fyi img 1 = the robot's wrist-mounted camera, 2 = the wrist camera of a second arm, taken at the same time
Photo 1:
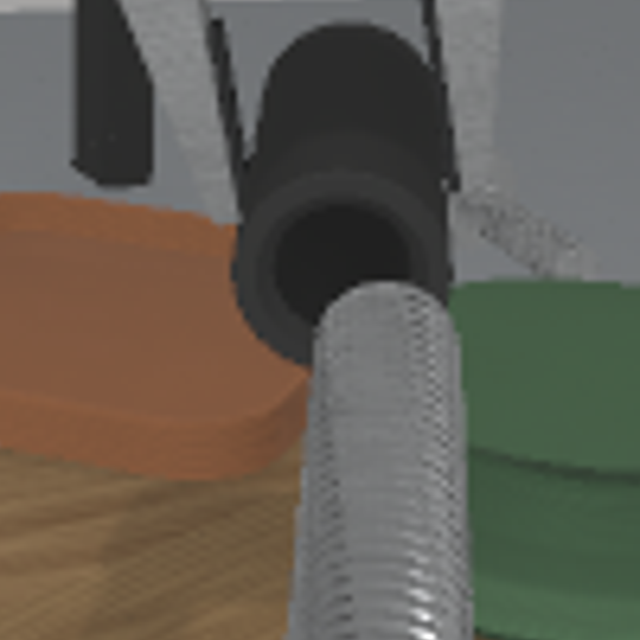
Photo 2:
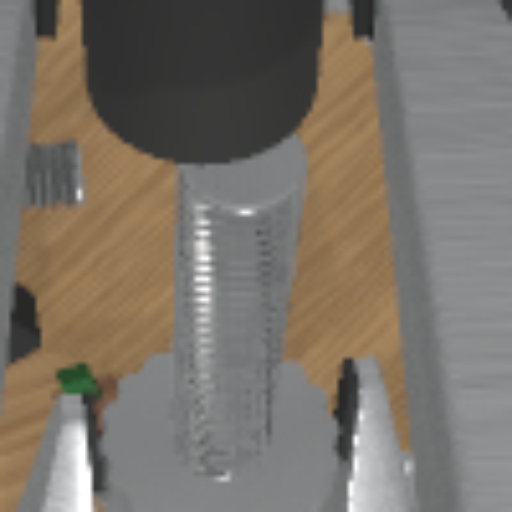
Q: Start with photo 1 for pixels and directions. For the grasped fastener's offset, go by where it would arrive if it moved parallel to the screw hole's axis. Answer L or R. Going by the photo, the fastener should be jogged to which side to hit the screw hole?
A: L
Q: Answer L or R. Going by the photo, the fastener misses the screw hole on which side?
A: R
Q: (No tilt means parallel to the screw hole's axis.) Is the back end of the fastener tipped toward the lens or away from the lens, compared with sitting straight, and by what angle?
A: Away from the lens, 2°
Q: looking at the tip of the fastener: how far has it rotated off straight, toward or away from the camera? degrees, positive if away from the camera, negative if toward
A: -2°
